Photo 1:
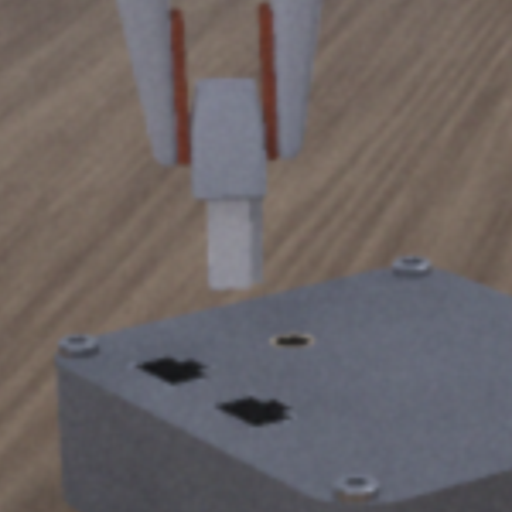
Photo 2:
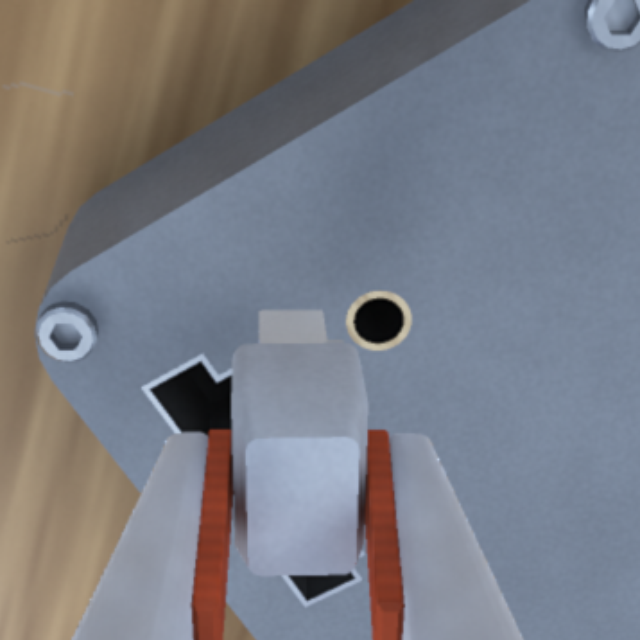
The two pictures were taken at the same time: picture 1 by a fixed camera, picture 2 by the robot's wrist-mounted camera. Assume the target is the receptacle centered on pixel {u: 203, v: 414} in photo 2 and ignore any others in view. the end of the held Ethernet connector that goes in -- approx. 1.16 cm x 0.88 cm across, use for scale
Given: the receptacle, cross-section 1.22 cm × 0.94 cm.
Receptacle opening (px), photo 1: (170, 371)
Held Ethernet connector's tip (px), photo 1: (229, 281)
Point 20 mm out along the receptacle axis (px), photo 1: (165, 251)
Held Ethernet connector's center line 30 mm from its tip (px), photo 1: (226, 98)
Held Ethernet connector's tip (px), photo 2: (290, 361)
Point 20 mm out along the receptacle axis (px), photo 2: (194, 509)
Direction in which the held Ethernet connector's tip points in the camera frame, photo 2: [-0.03, -0.47, 0.88]
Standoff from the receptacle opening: 10.6 mm
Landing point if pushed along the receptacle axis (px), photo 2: (290, 317)
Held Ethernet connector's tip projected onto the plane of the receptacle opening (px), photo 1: (231, 343)

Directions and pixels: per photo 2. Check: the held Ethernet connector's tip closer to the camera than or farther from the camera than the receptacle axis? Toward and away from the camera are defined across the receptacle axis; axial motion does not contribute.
Closer

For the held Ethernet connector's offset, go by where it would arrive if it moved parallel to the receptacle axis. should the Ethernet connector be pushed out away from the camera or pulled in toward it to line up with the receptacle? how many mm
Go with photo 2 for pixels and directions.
pushed out away from the camera, 13.0 mm

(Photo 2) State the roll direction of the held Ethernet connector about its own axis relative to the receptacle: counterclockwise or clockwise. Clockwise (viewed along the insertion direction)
Clockwise

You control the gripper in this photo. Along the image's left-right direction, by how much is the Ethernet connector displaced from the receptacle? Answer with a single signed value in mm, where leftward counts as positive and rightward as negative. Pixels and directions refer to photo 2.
-9.4 mm

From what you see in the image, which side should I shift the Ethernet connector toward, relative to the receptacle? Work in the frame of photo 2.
The left

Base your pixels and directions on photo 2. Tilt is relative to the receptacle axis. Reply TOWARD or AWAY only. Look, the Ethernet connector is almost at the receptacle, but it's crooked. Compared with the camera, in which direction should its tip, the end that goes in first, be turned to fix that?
TOWARD

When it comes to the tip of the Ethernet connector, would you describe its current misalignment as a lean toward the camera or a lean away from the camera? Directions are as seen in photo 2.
Away

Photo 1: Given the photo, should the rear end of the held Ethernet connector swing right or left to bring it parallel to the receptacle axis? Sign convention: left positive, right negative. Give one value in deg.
1
